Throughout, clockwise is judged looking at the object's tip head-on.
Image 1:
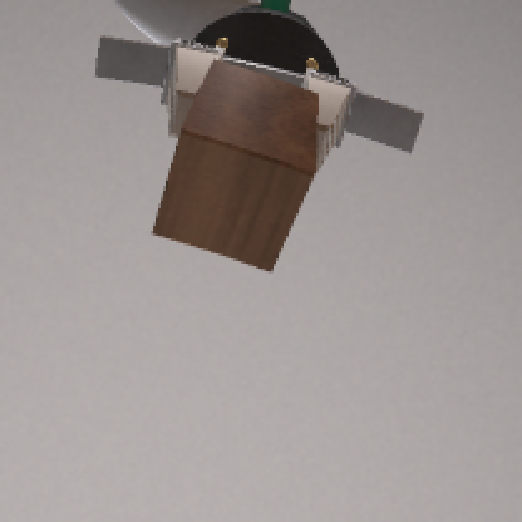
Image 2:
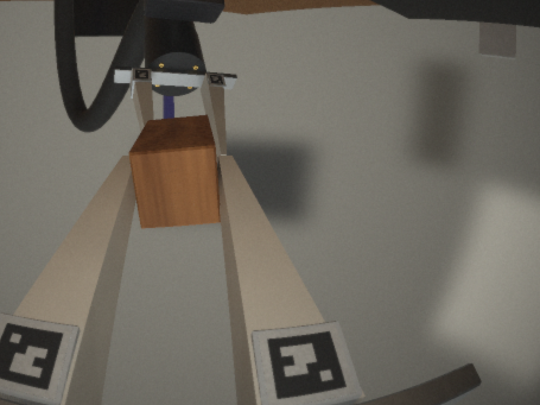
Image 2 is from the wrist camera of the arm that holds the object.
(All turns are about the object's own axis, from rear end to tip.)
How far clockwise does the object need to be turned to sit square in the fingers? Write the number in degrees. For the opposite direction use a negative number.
-5
